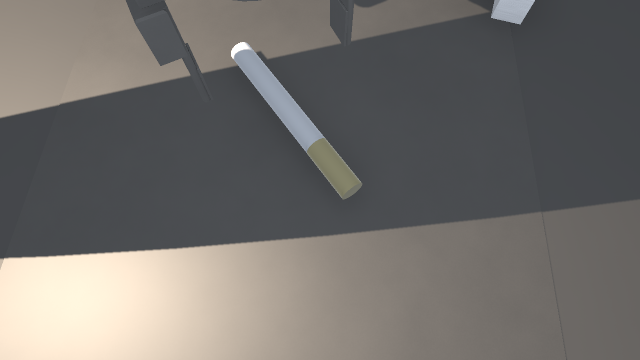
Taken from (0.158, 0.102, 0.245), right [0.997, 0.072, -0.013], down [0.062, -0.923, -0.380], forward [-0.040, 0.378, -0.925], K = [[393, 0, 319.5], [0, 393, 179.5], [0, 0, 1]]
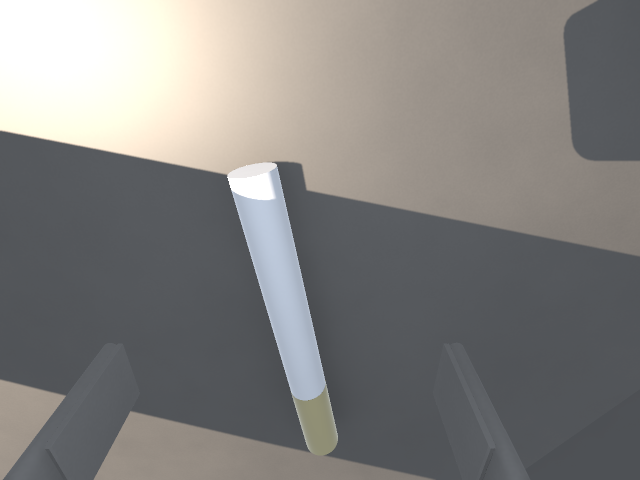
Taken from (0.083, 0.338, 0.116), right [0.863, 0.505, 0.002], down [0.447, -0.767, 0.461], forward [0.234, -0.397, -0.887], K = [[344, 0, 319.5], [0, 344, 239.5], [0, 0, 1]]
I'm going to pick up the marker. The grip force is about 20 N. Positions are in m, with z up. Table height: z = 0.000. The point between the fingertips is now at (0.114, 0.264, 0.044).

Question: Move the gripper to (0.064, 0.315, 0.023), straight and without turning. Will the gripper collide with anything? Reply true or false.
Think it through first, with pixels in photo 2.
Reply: Path of the gripper's tip: (285, 368) to (209, 105)
Height above the table: 0.044 m to 0.023 m
Nothing is in the way.
Answer: false

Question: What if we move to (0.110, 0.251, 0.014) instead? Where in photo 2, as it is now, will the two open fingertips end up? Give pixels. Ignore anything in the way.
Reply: (148, 324) and (382, 324)

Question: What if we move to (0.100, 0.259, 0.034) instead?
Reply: (100, 337) and (382, 337)

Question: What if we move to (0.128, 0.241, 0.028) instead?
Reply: (173, 386) and (415, 386)

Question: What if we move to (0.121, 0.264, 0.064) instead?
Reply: (122, 442) and (484, 442)
